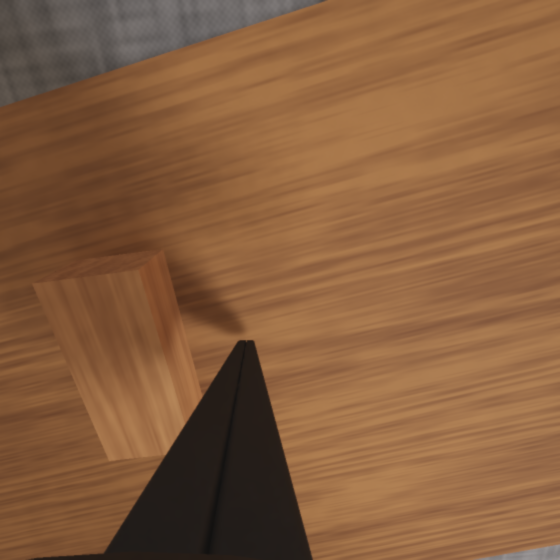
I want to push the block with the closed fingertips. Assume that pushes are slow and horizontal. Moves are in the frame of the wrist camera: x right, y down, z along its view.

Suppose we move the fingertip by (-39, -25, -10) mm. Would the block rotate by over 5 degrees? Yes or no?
Yes

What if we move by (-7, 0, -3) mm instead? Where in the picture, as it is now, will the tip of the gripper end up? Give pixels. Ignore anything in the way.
(224, 345)
